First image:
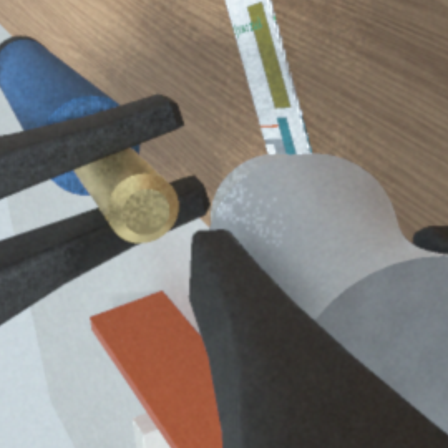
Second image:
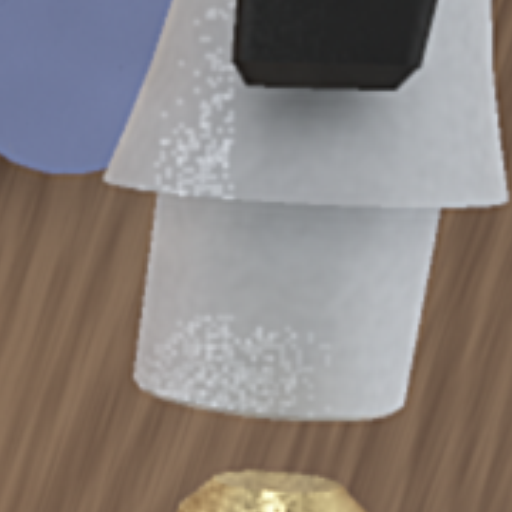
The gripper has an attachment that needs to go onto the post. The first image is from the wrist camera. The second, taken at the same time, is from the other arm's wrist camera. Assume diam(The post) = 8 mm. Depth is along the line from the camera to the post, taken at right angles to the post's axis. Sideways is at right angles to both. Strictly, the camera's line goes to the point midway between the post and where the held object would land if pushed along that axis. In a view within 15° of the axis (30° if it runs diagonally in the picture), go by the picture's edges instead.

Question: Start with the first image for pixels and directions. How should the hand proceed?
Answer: Tilt the attachment's rear end 4° right and 3° up in the image, pivoting on its leading end. Move the attachment 13.1 mm left. Then guide it straight on.
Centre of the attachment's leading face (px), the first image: (270, 211)
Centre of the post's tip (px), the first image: (146, 212)
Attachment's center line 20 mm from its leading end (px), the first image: (337, 285)
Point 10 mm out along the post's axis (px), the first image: (169, 239)
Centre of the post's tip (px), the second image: (276, 481)
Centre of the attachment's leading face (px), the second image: (264, 393)
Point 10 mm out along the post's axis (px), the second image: (299, 252)
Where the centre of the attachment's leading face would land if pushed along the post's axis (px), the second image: (259, 437)
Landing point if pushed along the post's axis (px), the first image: (262, 205)

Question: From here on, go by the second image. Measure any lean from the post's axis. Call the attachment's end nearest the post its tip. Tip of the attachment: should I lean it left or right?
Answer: Right.

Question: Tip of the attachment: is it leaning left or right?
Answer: Left.
